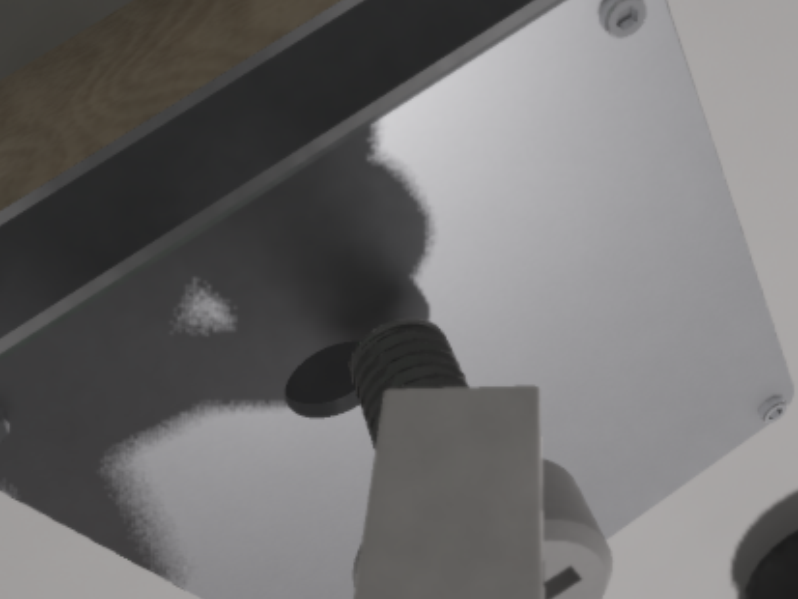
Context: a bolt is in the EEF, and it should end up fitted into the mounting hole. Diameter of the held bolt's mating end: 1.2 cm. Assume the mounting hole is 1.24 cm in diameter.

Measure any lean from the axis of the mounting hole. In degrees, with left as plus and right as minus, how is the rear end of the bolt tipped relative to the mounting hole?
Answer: +4°
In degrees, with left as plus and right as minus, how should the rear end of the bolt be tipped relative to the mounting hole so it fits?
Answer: -4°
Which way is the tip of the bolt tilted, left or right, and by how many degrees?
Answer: Right, 4 degrees
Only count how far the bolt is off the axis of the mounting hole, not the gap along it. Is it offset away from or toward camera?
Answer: Toward
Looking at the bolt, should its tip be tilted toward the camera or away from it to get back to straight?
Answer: toward
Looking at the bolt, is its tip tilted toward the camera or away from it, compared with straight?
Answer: away
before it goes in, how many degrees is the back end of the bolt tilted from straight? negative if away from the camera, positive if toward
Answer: +5°
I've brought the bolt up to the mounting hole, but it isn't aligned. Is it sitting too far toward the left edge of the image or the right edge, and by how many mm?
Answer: The right edge, 7 mm
